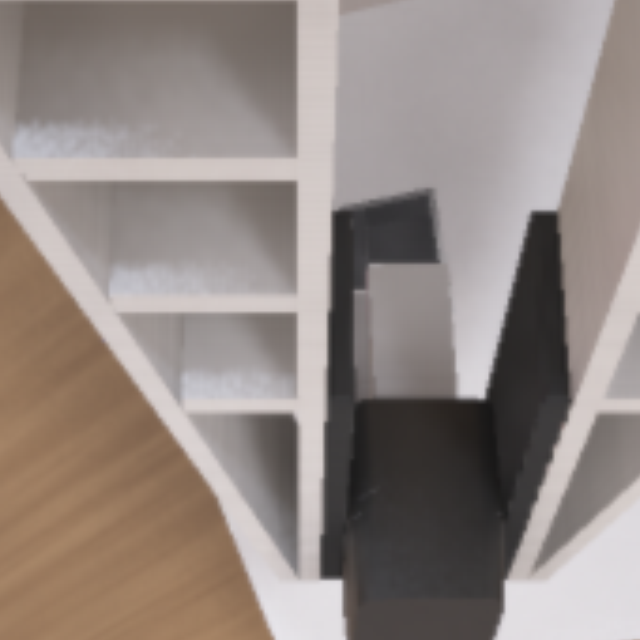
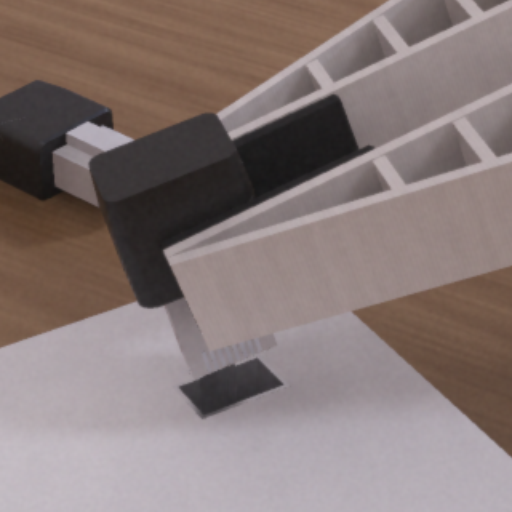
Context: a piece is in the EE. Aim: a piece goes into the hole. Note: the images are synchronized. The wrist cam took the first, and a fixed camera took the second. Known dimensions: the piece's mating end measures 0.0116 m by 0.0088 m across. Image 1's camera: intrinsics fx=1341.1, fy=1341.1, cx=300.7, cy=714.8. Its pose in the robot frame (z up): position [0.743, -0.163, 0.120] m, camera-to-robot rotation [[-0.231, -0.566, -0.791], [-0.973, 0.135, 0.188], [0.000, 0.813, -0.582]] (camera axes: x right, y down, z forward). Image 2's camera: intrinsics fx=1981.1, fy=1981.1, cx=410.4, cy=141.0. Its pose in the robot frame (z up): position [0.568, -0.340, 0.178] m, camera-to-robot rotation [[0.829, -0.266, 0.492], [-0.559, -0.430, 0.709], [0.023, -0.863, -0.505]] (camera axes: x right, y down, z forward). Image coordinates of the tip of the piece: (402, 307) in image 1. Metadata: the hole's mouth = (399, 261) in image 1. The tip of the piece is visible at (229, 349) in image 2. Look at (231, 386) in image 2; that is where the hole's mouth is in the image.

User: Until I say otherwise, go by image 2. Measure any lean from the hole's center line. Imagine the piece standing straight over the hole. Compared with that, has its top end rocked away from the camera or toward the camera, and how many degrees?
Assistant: Toward the camera, 5.0 degrees.
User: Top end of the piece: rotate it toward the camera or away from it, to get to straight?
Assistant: Away
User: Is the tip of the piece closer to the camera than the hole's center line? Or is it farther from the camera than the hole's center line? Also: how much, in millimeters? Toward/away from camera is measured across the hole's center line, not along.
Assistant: Closer, 0.1 mm
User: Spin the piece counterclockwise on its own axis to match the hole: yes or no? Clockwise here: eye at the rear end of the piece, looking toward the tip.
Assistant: Yes
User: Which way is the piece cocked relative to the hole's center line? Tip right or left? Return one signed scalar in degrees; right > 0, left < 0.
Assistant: +13.5
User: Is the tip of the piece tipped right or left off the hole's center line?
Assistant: Right
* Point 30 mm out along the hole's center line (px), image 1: (415, 504)
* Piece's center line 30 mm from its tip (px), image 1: (421, 621)
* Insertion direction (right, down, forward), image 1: [0.00, -0.81, 0.58]
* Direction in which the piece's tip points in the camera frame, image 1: [-0.02, -0.93, 0.36]
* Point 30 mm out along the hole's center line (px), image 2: (225, 193)
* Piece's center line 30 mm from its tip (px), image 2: (166, 170)
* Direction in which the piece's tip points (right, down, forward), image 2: [0.20, 0.79, 0.58]
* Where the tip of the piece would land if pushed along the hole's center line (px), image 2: (230, 386)
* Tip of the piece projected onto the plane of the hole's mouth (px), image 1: (399, 263)
